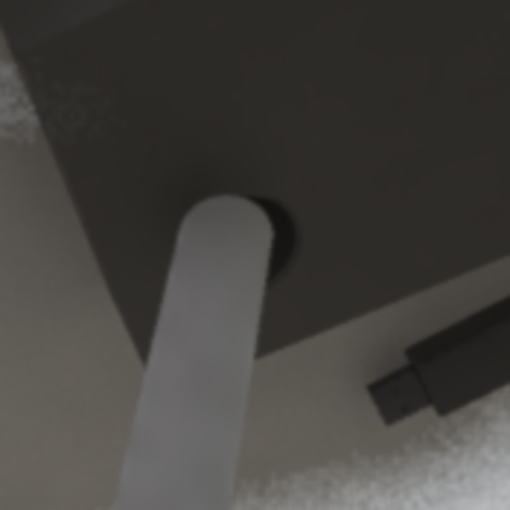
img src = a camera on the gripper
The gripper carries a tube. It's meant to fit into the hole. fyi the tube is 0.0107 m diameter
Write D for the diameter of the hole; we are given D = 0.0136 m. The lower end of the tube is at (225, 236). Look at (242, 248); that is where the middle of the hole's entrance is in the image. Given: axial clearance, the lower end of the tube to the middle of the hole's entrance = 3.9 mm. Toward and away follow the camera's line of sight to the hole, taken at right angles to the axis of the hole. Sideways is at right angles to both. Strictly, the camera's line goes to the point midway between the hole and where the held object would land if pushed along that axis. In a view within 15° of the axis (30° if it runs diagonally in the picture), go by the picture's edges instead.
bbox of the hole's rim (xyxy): [187, 199, 297, 296]
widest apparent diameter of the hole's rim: 116 px
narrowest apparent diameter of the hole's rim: 90 px
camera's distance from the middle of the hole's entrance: 24.2 cm
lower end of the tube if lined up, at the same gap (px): (251, 263)
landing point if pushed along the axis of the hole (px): (216, 221)
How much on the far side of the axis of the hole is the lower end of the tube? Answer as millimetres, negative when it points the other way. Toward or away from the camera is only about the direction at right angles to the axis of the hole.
-5
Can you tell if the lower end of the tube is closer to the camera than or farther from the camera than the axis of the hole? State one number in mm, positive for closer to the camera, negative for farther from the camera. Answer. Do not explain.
5
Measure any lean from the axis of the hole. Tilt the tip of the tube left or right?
Left
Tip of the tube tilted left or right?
Right
